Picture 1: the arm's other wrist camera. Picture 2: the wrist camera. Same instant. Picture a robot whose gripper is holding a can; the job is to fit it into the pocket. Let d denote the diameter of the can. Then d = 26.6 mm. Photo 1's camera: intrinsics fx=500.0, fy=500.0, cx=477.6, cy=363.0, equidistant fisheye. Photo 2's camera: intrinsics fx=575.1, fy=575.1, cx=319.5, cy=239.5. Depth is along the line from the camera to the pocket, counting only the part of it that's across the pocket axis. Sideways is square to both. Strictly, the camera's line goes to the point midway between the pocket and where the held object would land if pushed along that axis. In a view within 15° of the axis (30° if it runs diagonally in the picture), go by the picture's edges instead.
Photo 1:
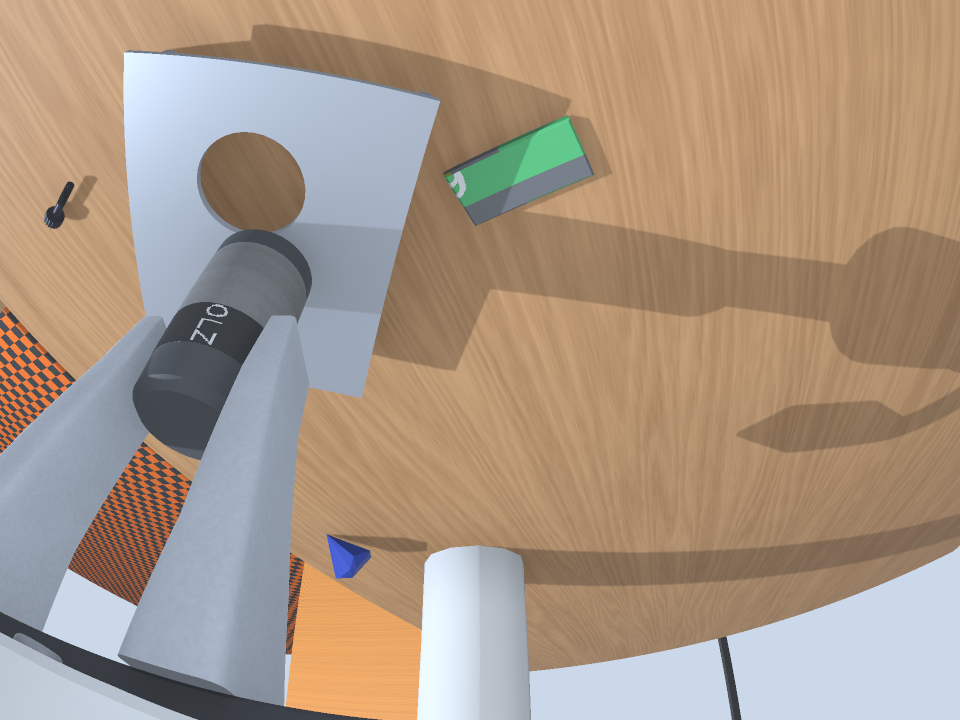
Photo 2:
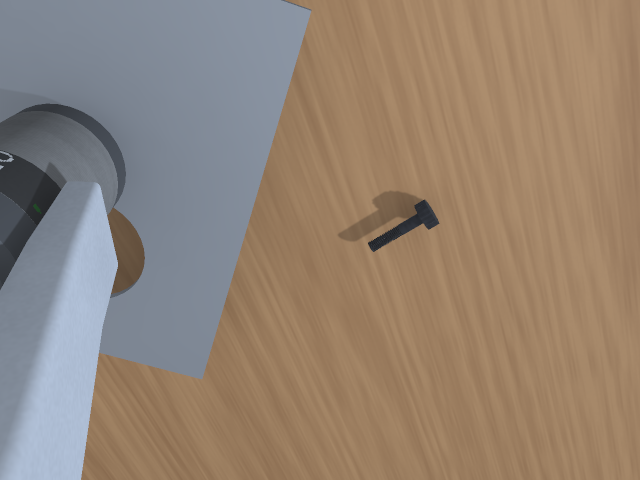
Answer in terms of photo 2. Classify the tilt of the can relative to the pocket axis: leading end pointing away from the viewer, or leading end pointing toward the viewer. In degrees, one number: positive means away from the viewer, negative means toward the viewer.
1
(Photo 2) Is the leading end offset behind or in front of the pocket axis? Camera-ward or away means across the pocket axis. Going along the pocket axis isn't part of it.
in front
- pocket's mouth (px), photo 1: [249, 187]
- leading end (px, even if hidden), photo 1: [265, 269]
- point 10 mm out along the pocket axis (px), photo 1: [233, 207]
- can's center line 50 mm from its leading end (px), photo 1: [189, 425]
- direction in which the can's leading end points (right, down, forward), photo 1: [0.01, -0.72, 0.69]
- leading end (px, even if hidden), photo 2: [66, 162]
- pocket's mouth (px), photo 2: [85, 249]
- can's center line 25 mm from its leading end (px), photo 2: [11, 211]
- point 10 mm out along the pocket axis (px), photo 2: [67, 271]
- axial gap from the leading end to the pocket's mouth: 1.9 mm
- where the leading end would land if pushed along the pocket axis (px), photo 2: [70, 159]
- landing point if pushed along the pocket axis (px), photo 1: [267, 264]
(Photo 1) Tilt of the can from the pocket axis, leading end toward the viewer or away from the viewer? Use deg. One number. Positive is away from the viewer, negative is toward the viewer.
-1
